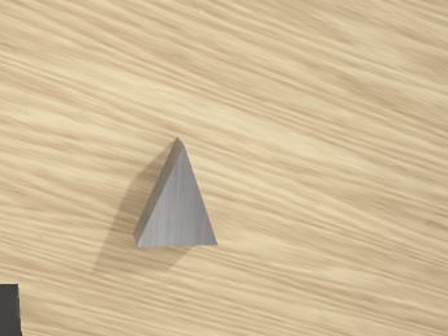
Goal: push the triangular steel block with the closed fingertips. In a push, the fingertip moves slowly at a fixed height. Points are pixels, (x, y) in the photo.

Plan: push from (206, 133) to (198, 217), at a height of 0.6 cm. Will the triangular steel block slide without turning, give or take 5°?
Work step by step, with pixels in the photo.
In the photo, it goes mostly down.
The center of mass is at (176, 207).
The push's line passes right of the center of mass.
Pushing down, right of the center of mass, turns it clockwise.
Answer: No
